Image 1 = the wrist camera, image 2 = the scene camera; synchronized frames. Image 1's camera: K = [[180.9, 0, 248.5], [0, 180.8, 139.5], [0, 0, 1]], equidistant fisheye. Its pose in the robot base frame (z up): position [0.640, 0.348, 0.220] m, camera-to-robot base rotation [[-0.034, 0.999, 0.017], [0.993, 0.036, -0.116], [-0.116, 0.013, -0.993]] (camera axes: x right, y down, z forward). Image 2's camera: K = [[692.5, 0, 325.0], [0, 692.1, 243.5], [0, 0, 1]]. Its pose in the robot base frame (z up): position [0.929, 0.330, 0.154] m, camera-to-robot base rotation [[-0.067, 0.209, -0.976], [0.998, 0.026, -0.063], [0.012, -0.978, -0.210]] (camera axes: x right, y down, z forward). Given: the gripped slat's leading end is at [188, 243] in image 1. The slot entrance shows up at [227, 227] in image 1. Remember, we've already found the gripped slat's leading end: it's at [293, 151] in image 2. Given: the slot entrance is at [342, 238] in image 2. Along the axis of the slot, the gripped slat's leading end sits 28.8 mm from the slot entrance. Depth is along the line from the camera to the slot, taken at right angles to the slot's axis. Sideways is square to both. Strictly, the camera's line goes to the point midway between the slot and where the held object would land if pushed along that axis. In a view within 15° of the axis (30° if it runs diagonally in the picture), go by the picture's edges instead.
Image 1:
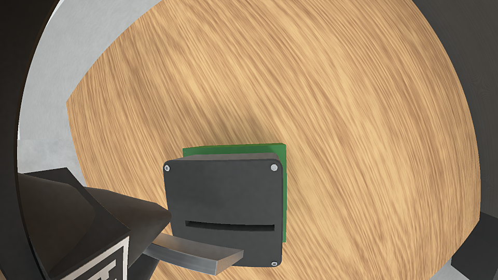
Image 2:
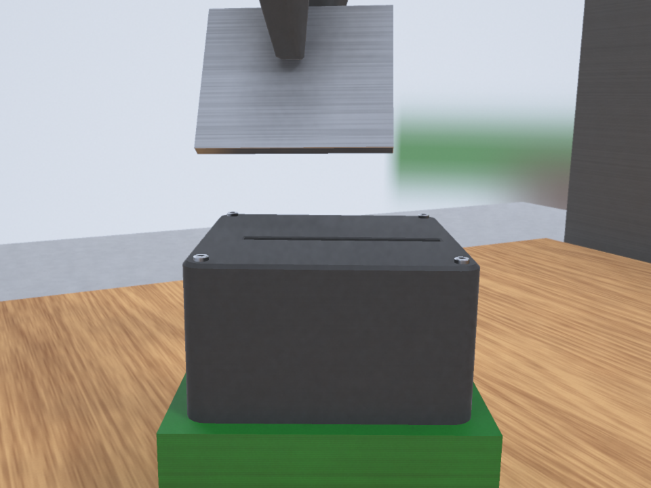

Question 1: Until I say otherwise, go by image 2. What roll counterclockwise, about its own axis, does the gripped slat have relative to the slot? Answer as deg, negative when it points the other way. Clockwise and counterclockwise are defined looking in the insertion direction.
-5.3
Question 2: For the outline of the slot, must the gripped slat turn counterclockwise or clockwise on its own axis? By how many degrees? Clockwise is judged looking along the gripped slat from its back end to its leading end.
Counterclockwise, 5.3°
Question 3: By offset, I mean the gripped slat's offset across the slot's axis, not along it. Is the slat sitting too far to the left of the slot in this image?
Yes
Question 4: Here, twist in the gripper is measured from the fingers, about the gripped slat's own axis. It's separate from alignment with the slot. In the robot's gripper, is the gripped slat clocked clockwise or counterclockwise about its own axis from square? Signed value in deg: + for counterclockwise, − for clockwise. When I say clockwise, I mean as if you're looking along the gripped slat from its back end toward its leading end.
23.2
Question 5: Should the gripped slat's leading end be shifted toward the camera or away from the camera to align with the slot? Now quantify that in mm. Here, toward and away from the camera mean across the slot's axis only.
Toward, 1.9 mm
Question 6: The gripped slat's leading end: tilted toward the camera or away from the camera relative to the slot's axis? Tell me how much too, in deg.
Toward, 32.0°
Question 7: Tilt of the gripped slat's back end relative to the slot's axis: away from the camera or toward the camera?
Away
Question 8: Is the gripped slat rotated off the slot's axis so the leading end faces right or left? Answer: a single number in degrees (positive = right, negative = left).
-1.5
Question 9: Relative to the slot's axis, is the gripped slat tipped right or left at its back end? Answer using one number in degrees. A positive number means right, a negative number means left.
1.5
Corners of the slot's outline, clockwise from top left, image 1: [184, 220], [274, 224], [274, 231], [185, 226]
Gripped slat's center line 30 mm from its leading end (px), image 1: [161, 242]
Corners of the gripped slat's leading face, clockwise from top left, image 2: [193, 148], [393, 147], [393, 153], [197, 154]
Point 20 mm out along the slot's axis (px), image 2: [343, 179]
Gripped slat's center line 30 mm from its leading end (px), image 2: [297, 72]
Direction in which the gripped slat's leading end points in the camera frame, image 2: [-0.03, 0.94, -0.34]
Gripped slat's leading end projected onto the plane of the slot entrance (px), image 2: [293, 237]
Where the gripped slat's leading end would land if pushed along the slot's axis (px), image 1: [204, 223]
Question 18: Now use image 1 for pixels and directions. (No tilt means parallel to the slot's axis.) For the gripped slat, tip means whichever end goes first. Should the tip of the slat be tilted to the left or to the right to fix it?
The tip should be tilted to the left.
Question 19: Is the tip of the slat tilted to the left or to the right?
The tip is tilted to the right.
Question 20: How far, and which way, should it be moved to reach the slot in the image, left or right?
14.9 mm right
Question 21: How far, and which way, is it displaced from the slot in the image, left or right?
14.9 mm left
